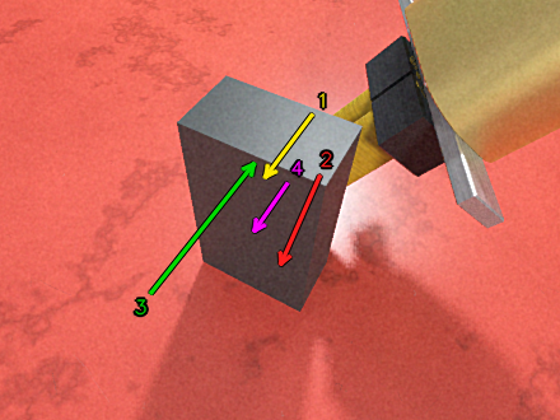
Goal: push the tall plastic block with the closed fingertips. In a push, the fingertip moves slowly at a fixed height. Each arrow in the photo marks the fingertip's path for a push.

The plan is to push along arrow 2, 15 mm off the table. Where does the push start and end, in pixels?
From (319, 176) to (280, 263)

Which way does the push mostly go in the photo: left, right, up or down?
down

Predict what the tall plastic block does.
It slides, and turns clockwise by about 55° (seen from above).
